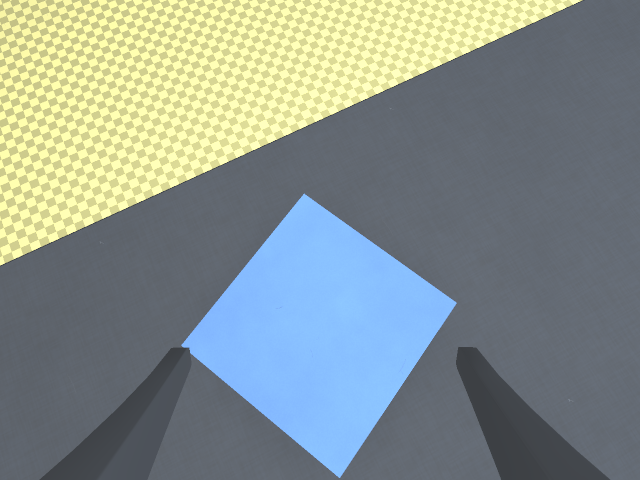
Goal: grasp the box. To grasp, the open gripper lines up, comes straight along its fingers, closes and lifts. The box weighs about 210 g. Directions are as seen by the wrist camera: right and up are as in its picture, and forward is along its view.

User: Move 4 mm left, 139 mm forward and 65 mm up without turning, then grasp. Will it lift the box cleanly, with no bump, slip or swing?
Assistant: No
